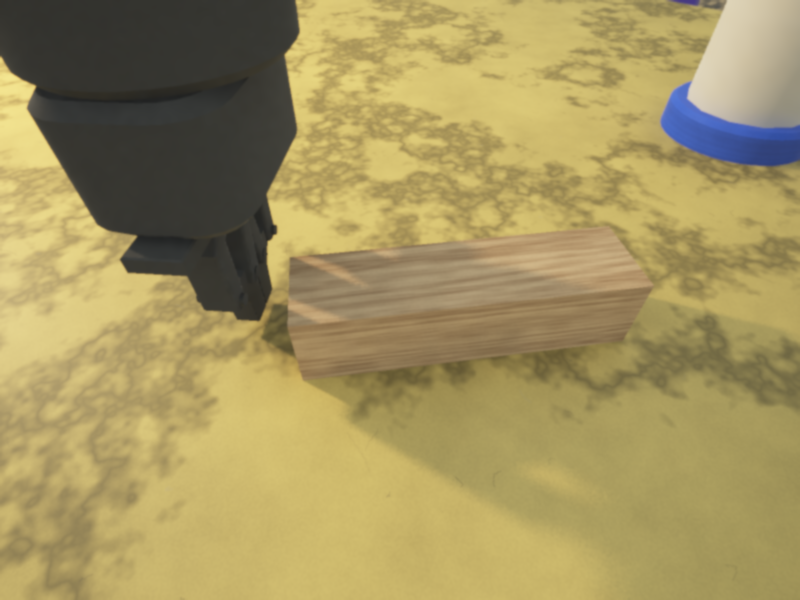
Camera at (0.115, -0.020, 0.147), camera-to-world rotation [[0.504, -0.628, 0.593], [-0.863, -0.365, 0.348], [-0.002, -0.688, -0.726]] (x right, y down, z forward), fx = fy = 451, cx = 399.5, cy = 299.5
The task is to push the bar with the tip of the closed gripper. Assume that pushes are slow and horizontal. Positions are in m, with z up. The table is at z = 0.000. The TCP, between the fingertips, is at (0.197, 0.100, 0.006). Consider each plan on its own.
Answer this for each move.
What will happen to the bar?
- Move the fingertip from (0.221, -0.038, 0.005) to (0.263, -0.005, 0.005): It slides, and turns counterclockwise by about 35° (seen from above).
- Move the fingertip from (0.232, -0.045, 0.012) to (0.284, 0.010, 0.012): It slides, and turns counterclockwise by about 45° (seen from above).
